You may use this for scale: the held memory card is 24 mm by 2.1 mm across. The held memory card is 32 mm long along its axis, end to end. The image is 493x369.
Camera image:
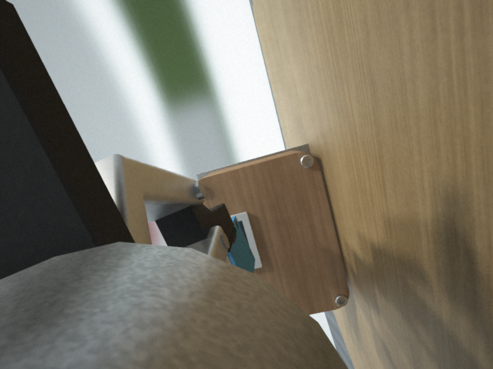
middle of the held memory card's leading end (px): (243, 238)
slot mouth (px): (245, 242)
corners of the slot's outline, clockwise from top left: (237, 221), (242, 220), (254, 262), (249, 263)
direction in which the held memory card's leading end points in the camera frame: [0.07, -0.17, 0.98]
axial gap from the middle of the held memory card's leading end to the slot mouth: 11 mm
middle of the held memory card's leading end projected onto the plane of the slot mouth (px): (245, 230)
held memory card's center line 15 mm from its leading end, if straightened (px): (240, 251)
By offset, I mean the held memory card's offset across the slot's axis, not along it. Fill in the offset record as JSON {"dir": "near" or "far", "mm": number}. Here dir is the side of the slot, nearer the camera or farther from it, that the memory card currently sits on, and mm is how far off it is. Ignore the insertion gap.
{"dir": "near", "mm": 6}
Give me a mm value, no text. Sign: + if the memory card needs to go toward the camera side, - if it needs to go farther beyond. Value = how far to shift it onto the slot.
-6
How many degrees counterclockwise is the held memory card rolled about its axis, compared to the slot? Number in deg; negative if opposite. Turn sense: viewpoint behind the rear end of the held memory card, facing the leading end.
8
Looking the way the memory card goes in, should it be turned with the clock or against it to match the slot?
With it
